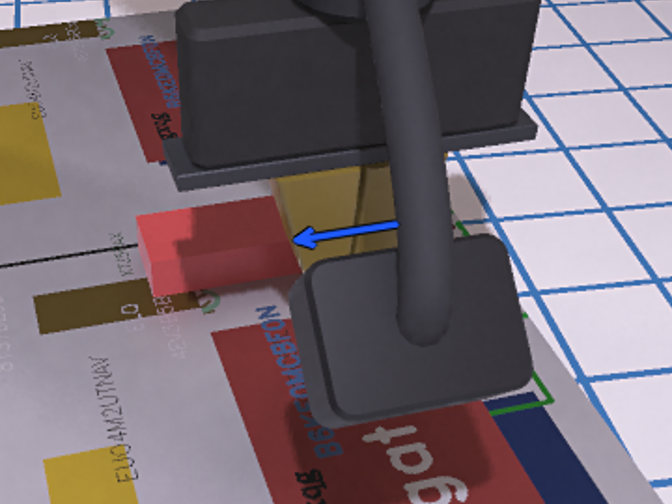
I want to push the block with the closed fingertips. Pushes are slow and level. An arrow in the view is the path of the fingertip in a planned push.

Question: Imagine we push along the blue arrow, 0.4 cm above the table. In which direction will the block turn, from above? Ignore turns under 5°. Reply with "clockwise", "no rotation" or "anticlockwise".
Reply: no rotation
